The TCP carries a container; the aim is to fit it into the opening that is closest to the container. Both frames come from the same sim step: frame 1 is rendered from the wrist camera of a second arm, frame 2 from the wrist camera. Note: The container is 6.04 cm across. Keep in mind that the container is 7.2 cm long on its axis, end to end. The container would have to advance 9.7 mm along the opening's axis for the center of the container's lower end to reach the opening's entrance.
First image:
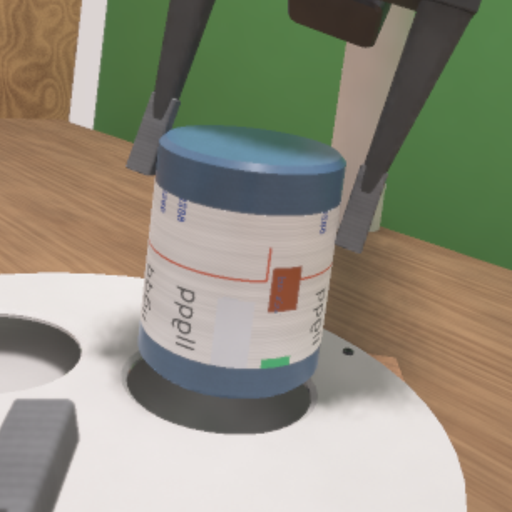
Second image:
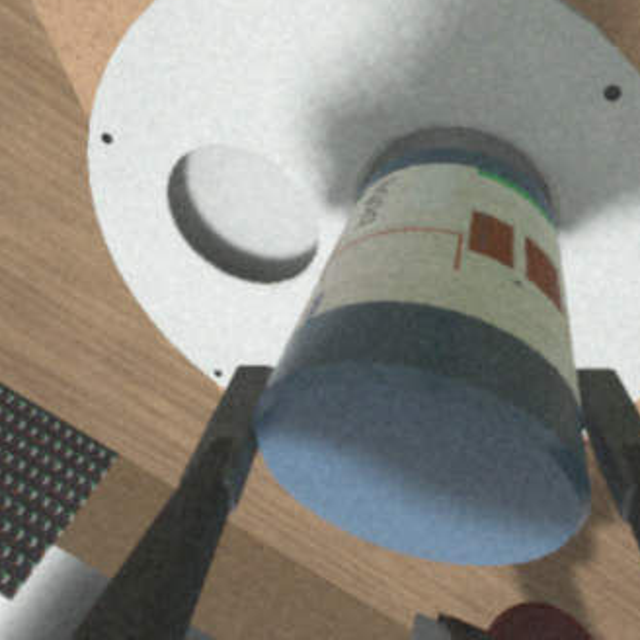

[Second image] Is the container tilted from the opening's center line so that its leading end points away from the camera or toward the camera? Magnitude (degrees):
toward, 3°
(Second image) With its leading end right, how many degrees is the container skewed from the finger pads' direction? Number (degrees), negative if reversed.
10
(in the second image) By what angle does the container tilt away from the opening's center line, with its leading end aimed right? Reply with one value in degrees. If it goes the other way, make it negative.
-1
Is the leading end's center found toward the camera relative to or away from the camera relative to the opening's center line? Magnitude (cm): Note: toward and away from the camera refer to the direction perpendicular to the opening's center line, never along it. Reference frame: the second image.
toward, 0.11 cm
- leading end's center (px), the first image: [227, 352]
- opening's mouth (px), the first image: [219, 380]
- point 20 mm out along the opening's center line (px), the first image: [227, 322]
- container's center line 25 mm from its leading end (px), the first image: [236, 281]
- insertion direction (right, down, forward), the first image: [-0.13, 0.99, 0.08]
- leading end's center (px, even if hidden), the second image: [452, 232]
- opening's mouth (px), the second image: [451, 217]
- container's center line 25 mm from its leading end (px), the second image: [441, 291]
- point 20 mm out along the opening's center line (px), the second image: [444, 255]
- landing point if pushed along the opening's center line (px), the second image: [455, 214]
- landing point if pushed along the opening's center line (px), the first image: [224, 379]
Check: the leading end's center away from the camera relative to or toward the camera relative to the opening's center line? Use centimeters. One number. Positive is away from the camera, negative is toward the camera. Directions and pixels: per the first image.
0.07
